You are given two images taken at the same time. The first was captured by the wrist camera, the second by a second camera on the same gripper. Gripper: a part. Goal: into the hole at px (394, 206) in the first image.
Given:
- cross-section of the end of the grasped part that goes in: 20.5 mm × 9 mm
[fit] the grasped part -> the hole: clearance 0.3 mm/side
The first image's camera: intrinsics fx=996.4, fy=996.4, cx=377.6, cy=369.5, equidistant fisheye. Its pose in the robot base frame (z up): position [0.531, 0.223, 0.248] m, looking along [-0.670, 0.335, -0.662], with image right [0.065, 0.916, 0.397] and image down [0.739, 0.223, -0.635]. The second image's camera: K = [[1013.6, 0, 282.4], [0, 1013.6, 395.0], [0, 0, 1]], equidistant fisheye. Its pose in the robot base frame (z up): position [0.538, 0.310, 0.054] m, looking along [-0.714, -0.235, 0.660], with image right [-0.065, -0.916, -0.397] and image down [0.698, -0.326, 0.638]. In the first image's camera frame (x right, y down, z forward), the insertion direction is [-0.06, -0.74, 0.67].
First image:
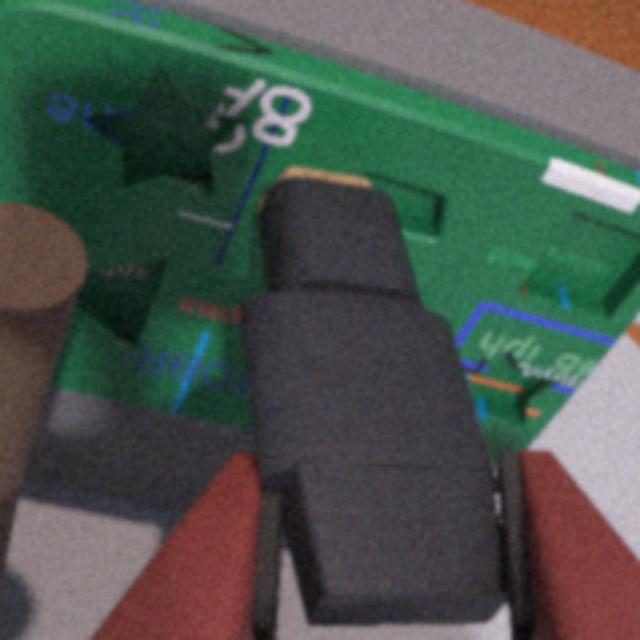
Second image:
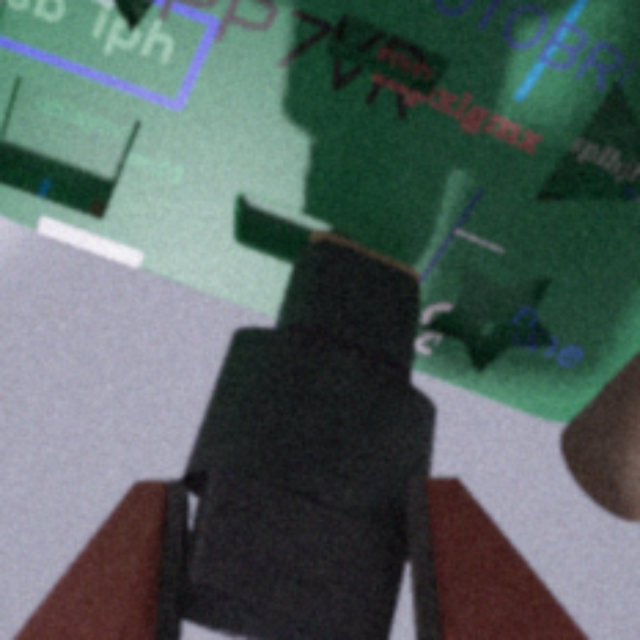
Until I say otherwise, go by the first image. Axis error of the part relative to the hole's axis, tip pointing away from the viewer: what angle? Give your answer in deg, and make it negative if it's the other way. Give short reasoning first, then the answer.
If it were straight, the part would be seen about 37° from end-on
It's seen about 41° from end-on
Its tail end leans 41 - 37 = 4° away from the viewer, so its tip points toward the viewer
So: -4

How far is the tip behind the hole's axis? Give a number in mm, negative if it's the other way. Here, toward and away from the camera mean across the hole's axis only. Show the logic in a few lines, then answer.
The first image: tip at (321, 191), hole at (394, 206)
The second image: tip at (359, 267), hole at (287, 236)
Let g be the gap along the axis, d the offset away from the first image's camera, and s the offset to the right in the first image
s ≈ -12.4 mm
In the first image it looks -4.2 mm out along the axis: 0.62 g + 0.78 d + 0.04 s = -4.2
In the second image it looks 4.1 mm out along the axis: 0.58 g - 0.81 d + 0.11 s = 4.1
Solving: g = 1.3 mm, d = -5.8 mm
So: -5.8

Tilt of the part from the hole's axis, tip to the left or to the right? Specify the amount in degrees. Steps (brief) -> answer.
Tip at (321, 191)
50 mm back along its center line: (372, 424)
If it were straight, that would be at (330, 416)
The difference has a component of 40.1 px to the right
At about 7.3 px/mm, that's 40.1 / 7.3 = 5.5 mm
Its tail end leans asin(5.5 / 50) = 6° that way, so its tip points to the left
So: 6 degrees left

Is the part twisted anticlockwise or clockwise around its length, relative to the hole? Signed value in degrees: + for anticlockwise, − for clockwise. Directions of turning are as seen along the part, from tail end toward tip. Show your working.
Across its tip, its midline runs from (268, 183) to (372, 199)
Matched to the hole, that would run from (269, 180) to (371, 201)
So it's rolled about 4° anticlockwise
So: +4
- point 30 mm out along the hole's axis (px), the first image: (409, 327)
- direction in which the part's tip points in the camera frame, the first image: [-0.18, -0.76, 0.62]
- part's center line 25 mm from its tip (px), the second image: (340, 355)
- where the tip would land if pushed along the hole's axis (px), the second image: (359, 262)
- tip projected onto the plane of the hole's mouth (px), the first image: (321, 186)
